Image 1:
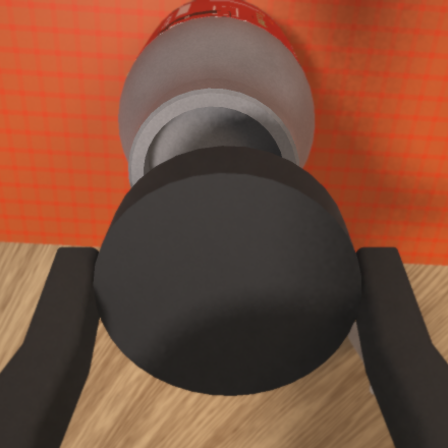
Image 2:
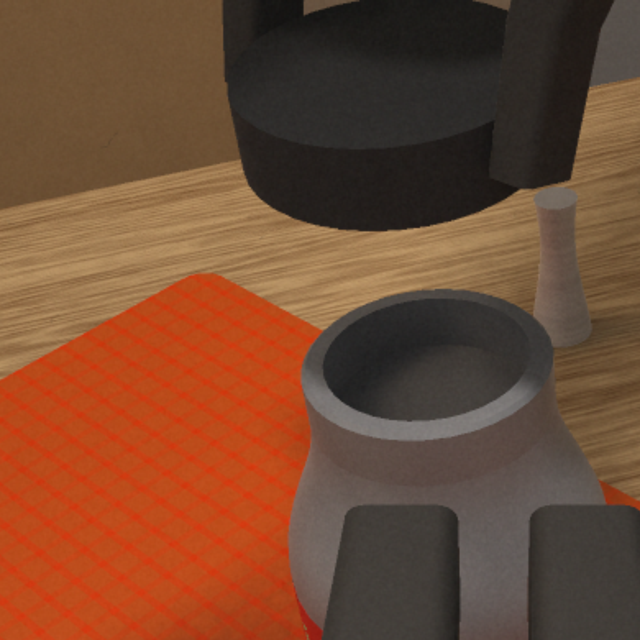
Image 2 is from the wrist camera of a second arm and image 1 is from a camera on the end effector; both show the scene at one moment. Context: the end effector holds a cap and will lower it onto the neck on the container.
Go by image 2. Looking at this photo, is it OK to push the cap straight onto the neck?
No. Move the cap 5.6 mm toward the viewer. Then slide it straight on.
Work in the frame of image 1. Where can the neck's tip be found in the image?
[214, 178]
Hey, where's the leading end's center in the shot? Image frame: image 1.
[228, 262]
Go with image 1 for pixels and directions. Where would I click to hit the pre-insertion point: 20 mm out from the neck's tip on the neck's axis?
[212, 206]
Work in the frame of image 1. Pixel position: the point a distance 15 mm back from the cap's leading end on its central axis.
[227, 297]
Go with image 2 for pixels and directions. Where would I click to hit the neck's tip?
[426, 356]
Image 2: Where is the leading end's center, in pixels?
[397, 147]
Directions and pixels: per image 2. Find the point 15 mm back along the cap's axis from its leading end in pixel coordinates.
[388, 71]
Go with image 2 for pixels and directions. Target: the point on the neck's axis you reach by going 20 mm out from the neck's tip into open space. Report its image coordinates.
[415, 273]
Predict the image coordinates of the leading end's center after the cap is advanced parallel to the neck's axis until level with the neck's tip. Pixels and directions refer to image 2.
[422, 341]
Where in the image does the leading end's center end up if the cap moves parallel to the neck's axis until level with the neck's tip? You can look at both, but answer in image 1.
[228, 189]
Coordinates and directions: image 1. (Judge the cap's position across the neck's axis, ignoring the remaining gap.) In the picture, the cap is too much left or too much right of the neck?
Too much right
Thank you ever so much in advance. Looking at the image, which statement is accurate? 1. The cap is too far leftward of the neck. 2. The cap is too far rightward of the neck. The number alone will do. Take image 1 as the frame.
2
